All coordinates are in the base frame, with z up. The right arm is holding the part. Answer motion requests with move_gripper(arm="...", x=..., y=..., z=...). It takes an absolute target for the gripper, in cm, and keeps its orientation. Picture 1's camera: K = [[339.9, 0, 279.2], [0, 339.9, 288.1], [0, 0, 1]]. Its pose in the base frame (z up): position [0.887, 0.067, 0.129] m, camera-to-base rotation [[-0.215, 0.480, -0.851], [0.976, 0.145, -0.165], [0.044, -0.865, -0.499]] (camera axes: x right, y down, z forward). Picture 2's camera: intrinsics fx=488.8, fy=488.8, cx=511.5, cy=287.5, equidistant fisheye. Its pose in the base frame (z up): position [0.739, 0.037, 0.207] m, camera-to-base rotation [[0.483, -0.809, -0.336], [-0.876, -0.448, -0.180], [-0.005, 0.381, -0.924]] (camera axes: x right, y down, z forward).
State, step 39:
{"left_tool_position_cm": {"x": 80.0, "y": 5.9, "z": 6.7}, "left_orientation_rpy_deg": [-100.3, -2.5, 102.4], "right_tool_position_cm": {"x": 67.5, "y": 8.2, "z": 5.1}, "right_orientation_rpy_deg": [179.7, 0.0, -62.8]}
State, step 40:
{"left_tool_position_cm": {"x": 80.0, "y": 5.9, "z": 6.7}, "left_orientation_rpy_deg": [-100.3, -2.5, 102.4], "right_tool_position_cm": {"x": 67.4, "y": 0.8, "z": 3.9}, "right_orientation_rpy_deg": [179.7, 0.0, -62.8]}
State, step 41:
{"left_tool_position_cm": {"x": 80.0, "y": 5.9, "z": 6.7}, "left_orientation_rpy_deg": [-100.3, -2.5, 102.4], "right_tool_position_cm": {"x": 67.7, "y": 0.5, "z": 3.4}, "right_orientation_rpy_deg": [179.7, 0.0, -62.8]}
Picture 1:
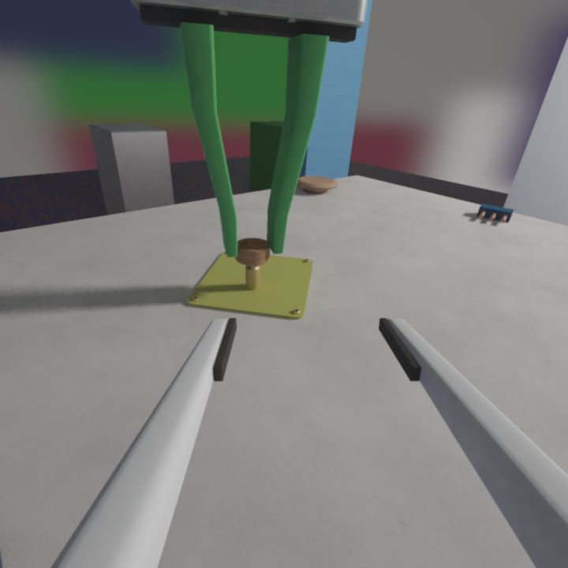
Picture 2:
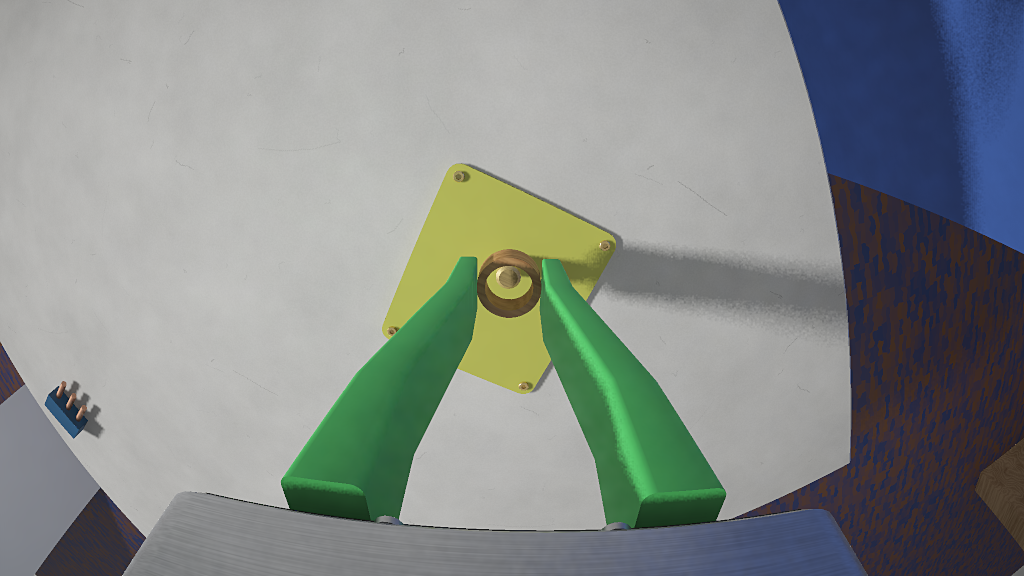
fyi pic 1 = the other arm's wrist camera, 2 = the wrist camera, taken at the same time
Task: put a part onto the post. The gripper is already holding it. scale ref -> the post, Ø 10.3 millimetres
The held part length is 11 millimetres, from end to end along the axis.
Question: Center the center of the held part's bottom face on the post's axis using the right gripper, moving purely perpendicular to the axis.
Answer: move_gripper(arm="right", x=67.4, y=0.4, z=3.4)
